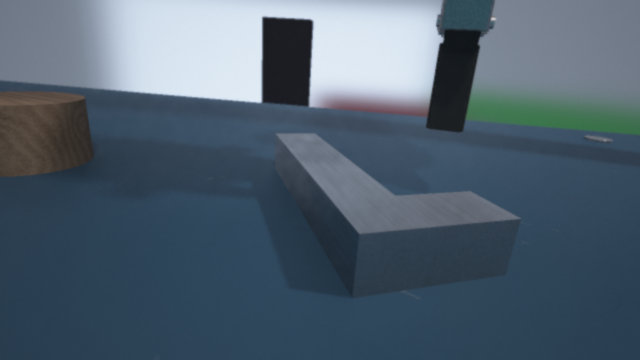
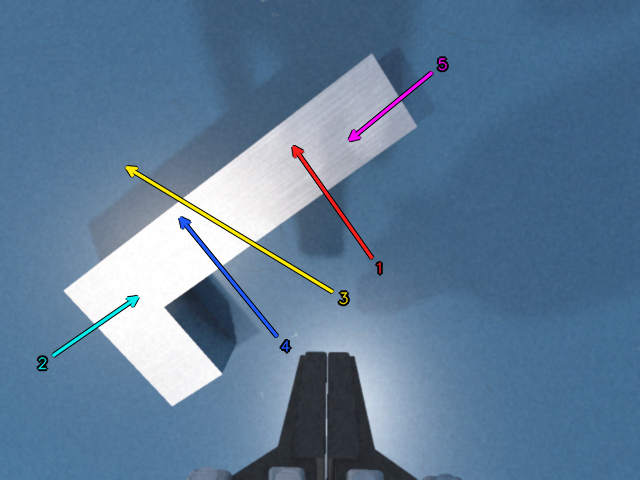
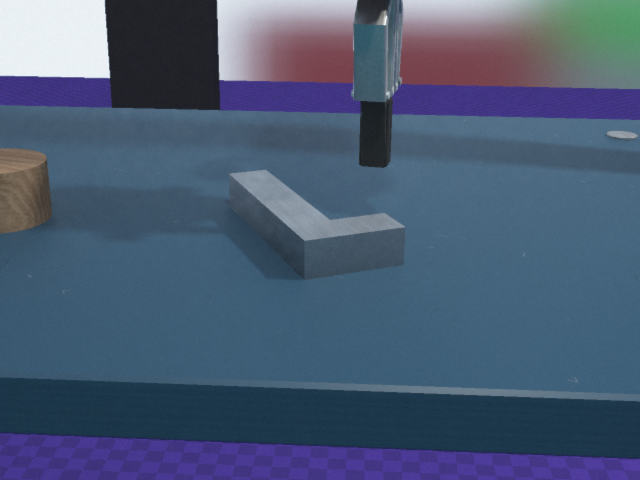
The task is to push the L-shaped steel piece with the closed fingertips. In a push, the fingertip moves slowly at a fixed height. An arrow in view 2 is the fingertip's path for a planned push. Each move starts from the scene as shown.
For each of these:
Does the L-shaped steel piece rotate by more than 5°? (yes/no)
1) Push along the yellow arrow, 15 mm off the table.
yes
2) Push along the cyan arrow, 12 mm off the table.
no
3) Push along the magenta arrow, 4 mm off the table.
no
